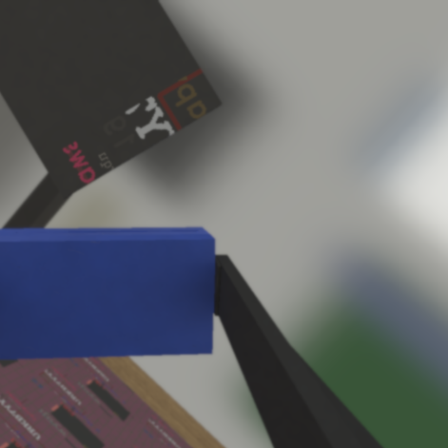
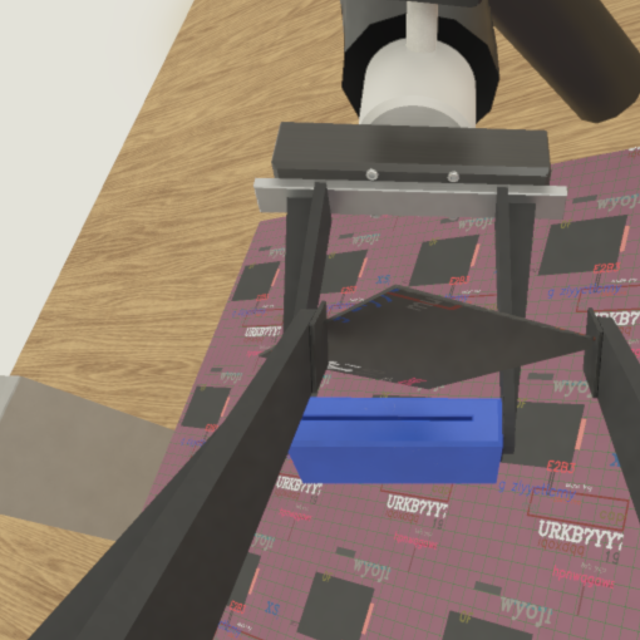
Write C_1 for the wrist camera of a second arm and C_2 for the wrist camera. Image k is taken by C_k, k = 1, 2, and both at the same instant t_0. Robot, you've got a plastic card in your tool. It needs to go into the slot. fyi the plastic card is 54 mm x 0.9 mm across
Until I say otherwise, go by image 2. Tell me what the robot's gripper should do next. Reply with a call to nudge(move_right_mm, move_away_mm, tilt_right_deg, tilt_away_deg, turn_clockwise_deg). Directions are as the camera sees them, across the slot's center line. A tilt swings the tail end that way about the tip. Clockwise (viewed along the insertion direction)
nudge(9.0, -6.4, -25, 24, -1)
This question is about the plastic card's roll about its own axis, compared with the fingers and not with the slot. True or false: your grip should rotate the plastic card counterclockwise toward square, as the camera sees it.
True
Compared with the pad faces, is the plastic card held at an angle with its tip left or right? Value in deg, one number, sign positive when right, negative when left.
-30.2
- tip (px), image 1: (143,151)
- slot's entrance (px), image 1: (108,231)
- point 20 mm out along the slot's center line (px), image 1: (108,165)
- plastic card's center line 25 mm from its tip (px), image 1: (99,79)
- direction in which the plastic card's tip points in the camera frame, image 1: [0.52, 0.85, -0.04]
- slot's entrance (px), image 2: (387,417)
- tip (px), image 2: (348,372)
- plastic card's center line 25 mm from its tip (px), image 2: (385,360)
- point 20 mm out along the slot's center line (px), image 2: (383,391)
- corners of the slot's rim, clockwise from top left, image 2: (304,415), (470,416), (470,420), (304,419)
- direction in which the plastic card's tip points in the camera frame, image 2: [-0.57, 0.20, 0.80]
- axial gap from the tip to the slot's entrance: 24.2 mm
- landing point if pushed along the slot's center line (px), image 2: (356,406)
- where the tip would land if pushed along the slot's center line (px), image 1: (143,233)
